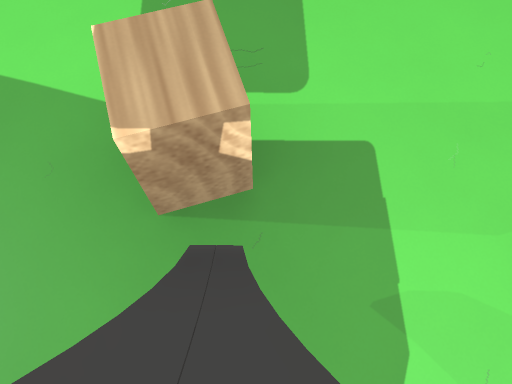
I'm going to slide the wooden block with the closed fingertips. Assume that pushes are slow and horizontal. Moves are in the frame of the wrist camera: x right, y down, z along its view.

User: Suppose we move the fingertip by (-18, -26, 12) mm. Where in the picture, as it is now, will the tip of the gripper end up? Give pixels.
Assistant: (153, 147)

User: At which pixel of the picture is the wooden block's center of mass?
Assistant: (182, 117)

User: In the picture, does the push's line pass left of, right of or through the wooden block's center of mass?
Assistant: Left of it

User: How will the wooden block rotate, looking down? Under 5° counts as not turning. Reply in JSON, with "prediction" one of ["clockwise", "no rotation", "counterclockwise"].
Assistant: {"prediction": "clockwise"}

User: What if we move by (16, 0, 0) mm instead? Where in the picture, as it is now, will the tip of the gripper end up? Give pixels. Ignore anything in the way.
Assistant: (285, 255)

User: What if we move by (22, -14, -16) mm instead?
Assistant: (323, 195)

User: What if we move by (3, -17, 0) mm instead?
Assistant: (228, 181)

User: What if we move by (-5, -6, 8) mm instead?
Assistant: (201, 226)
